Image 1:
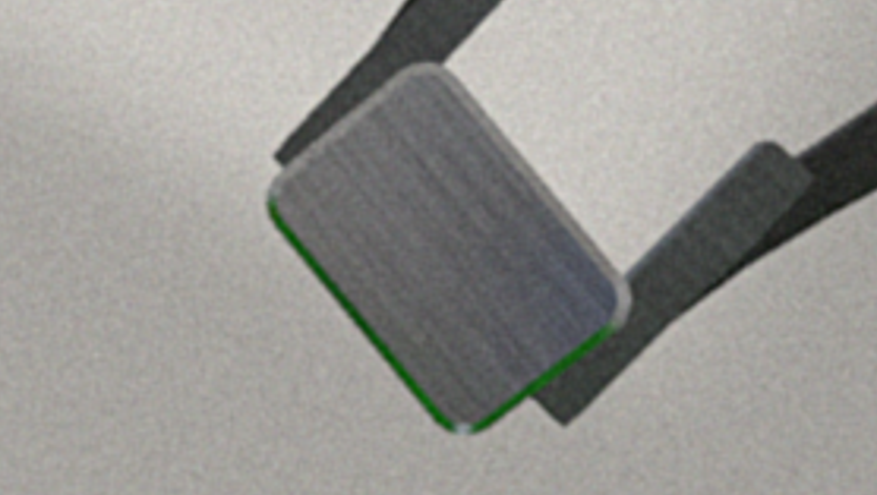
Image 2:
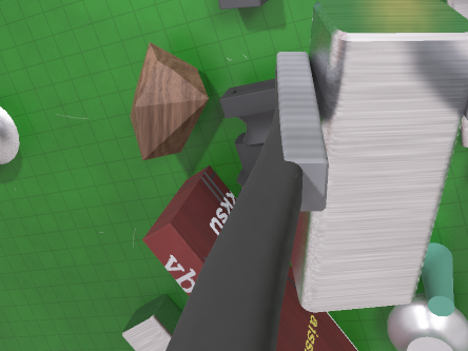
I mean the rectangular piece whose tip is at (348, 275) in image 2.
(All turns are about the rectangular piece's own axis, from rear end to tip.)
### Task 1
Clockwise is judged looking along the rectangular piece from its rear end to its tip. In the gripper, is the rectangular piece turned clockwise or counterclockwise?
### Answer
counterclockwise
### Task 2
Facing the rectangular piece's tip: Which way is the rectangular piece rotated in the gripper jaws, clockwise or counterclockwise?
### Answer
clockwise
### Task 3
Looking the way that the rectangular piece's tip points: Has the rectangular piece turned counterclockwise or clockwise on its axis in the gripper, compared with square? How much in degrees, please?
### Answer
7° counterclockwise
